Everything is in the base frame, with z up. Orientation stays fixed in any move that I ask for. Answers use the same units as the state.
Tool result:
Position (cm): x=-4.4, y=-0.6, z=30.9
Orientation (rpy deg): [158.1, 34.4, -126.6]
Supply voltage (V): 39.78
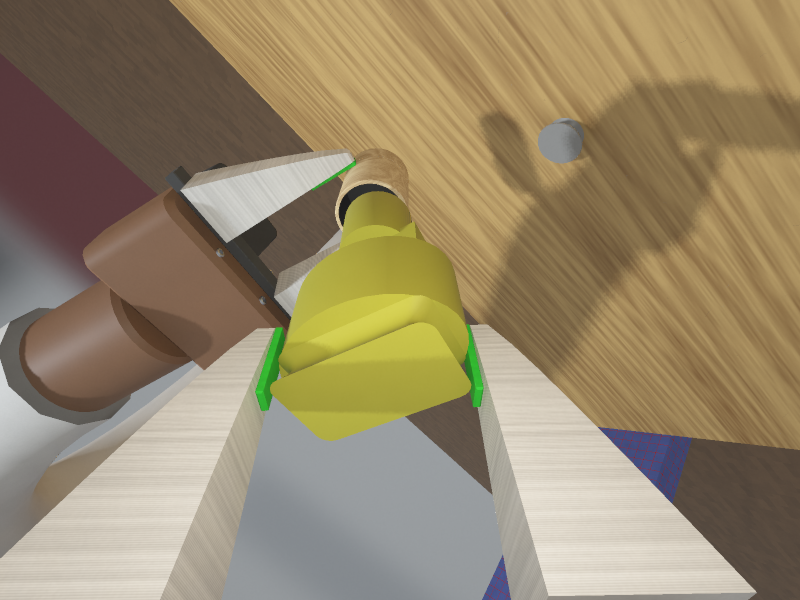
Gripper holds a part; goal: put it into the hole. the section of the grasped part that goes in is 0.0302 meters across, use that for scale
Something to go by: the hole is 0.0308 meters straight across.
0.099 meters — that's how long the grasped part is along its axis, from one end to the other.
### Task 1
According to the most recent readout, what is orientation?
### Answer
[158.1, 34.4, -126.6]
